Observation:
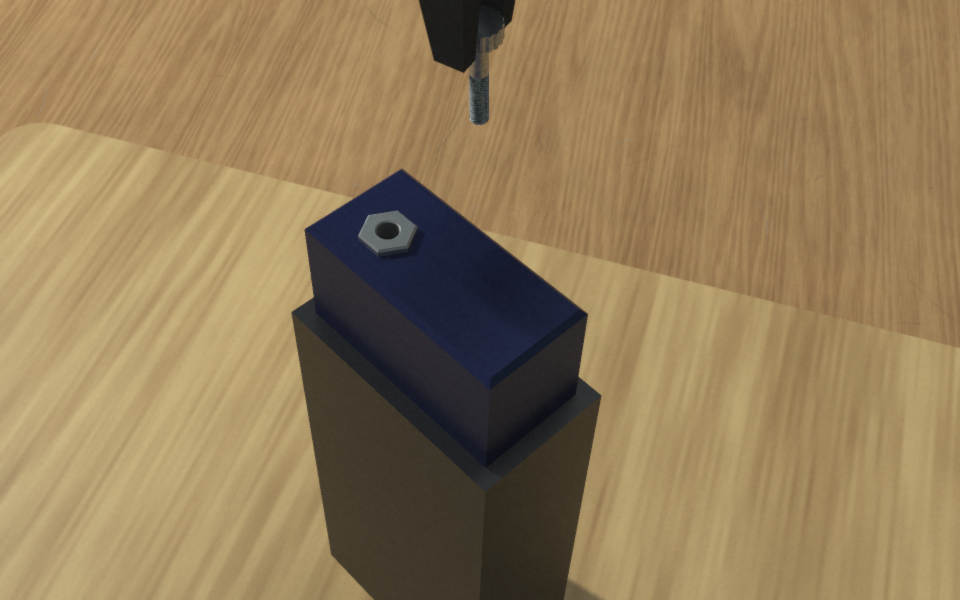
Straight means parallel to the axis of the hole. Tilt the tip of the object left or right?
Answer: Left
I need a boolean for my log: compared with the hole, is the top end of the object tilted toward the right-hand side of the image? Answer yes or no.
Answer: no
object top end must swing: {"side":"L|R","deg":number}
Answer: {"side":"R","deg":2}
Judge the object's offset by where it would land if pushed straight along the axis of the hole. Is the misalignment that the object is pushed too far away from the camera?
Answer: Yes
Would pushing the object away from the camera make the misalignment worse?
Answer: Yes
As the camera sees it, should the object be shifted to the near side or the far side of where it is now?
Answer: the near side
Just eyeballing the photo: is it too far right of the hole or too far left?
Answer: It's too far right.
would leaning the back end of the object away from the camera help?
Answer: yes
